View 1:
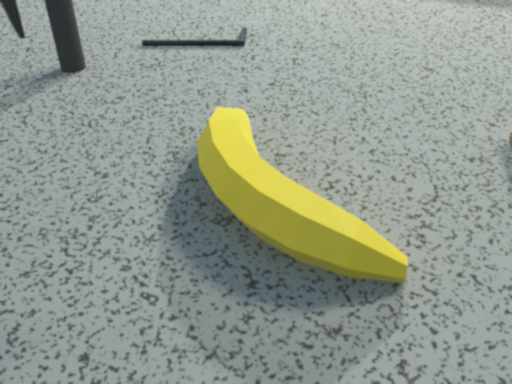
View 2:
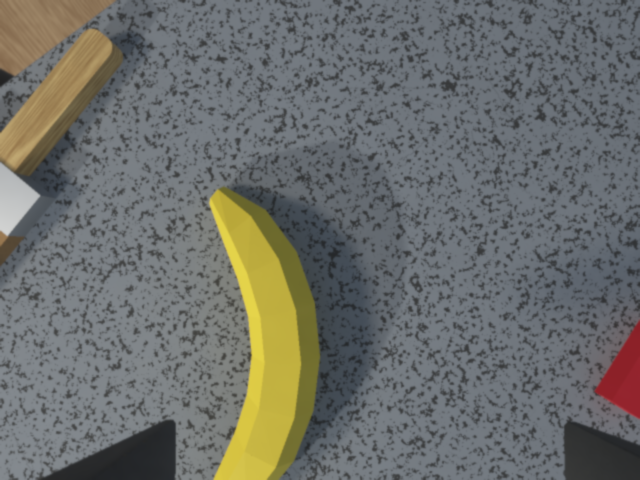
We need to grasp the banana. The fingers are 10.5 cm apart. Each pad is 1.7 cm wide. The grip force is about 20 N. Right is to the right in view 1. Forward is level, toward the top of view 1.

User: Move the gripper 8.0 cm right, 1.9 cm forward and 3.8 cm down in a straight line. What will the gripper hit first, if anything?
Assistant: Nothing
